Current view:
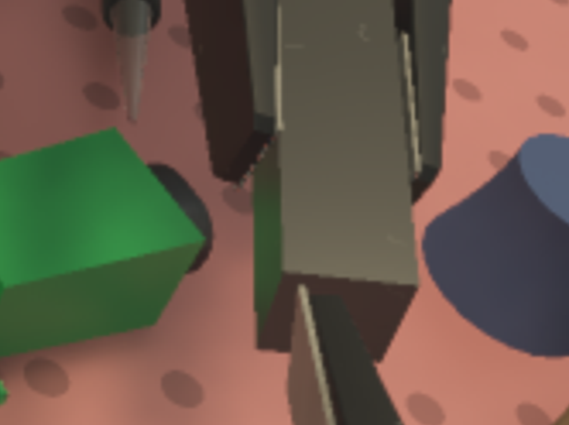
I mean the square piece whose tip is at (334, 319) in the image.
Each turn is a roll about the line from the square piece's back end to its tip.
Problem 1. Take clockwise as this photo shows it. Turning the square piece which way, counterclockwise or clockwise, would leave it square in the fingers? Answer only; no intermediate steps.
Clockwise

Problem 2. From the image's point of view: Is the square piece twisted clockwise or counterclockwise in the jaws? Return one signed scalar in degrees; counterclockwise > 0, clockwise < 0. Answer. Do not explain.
14
